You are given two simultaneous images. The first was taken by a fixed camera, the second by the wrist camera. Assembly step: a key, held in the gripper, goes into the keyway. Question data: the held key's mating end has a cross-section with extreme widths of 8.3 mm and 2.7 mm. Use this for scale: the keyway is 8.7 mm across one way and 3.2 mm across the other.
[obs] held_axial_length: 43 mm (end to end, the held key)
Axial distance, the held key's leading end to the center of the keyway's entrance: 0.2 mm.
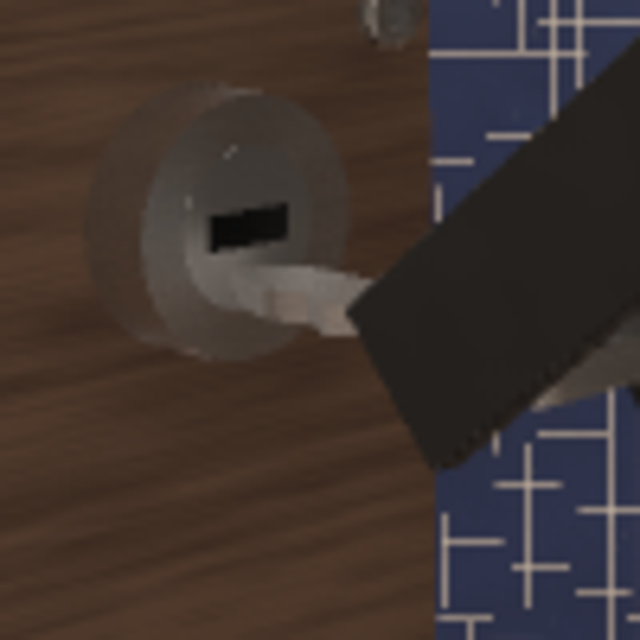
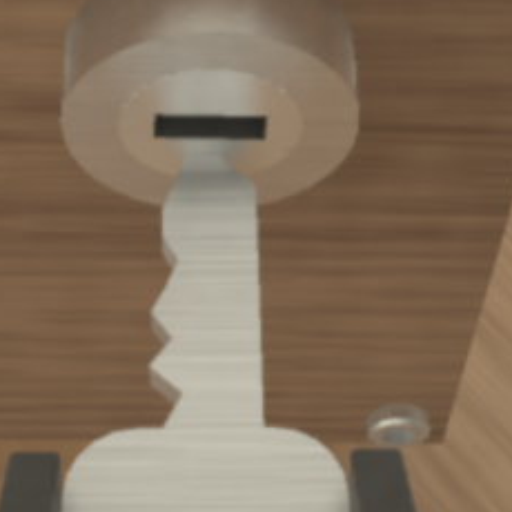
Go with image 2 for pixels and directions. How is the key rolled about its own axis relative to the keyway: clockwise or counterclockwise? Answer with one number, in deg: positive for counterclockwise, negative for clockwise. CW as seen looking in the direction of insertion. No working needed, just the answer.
+3
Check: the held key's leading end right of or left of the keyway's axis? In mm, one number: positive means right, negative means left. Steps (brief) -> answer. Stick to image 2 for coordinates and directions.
Leading end at [202, 164], keyway at [210, 126]
Gap along the axis ≈ 0.2 mm
Pushed straight in, it lands at [202, 163]
Its miss has a component of 8.6 px left
Scale that way ≈ 12.74 px/mm
Offset = 8.6 / 12.74 = 0.7 mm
Answer: -0.7
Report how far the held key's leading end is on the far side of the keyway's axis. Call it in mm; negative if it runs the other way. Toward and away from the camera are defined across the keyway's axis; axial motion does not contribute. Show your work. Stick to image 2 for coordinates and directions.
Image 2: leading end at [202, 164], keyway at [210, 126]
Image 1: leading end at [246, 285], keyway at [247, 228]
Let g be the gap along the axis, d the offset away from image 2's camera, and s the offset to the right in image 2
s ≈ -0.7 mm
In image 2 it looks 3.0 mm out along the axis: 0.8 g + 0.6 d = 3.0
In image 1 it looks 4.8 mm across the axis (down is positive): 0.94 d - 0.35 s = 4.8
Solving: g = 0.1 mm, d = 4.8 mm
Answer: +4.8
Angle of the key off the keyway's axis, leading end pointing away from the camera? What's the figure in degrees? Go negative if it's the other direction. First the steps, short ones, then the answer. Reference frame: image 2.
If it were straight, the key would be seen about 55° from end-on
It's seen about 55° from end-on
Its rear end leans 55 - 55 = 0°
Answer: 0
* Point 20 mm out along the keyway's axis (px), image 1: [410, 262]
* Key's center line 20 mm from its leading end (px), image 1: [408, 321]
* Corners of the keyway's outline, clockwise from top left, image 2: [154, 113], [267, 115], [265, 139], [153, 137]
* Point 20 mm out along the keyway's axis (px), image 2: [213, 356]
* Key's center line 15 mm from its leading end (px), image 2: [203, 331]
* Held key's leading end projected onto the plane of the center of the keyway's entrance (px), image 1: [244, 284]
